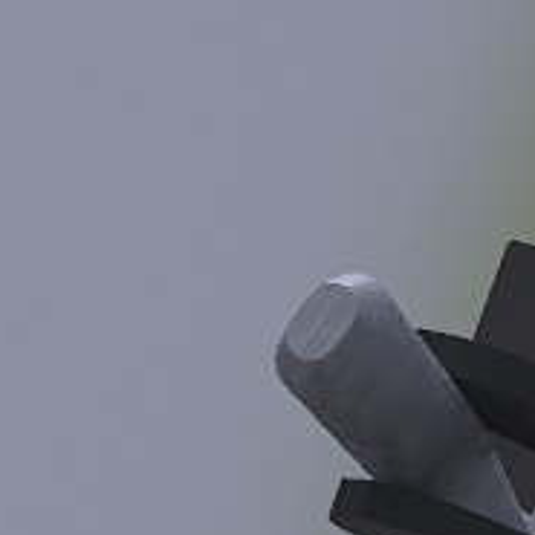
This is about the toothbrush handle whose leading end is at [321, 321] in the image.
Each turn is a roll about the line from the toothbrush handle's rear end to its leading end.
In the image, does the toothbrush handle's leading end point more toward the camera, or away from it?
Toward

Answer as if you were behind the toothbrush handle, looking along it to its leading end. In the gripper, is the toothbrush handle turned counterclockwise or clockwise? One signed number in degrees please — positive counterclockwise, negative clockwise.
18
